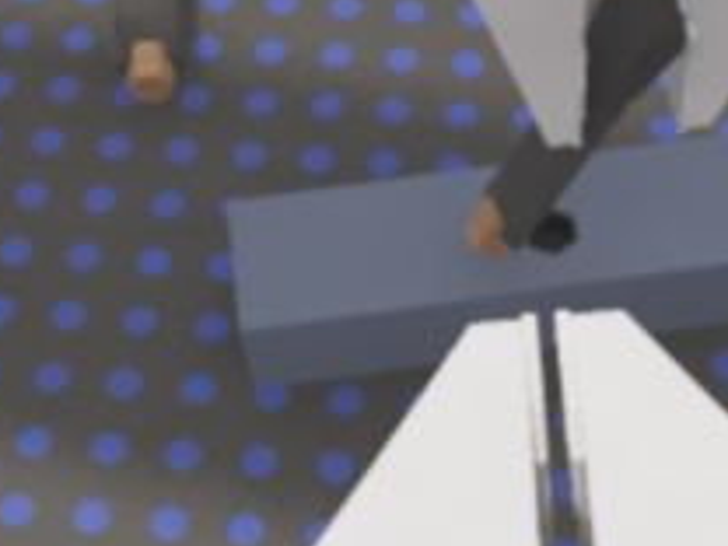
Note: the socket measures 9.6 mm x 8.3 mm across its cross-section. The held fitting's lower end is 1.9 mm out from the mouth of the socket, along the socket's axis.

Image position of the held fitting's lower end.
(488, 238)

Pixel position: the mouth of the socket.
(550, 230)

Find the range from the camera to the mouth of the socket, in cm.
28.8 cm

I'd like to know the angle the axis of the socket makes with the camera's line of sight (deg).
36.6°

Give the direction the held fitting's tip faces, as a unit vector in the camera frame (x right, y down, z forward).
[-0.40, 0.50, 0.77]

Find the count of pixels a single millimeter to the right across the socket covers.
5.7

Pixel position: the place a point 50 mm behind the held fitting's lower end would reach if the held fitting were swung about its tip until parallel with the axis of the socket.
(485, 35)

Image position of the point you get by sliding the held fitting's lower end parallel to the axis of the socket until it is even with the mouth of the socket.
(488, 244)

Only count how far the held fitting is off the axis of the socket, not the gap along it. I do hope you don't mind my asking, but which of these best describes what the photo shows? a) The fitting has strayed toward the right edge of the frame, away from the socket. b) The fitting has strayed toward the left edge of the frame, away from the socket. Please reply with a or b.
b

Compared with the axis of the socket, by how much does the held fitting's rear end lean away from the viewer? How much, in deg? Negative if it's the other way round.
+3.7

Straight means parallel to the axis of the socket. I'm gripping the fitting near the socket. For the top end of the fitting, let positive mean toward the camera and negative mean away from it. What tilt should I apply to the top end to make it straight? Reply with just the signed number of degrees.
3.7

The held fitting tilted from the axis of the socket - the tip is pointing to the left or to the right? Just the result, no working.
left

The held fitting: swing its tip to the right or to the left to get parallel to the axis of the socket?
right

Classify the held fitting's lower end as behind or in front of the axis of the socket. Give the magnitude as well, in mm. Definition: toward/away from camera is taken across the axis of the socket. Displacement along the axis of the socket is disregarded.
in front, 3.1 mm

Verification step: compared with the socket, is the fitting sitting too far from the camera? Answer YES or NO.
NO

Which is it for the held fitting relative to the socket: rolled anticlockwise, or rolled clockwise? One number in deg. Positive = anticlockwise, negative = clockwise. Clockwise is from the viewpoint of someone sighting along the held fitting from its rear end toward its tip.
+13.8

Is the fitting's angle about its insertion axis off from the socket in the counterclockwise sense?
Yes.
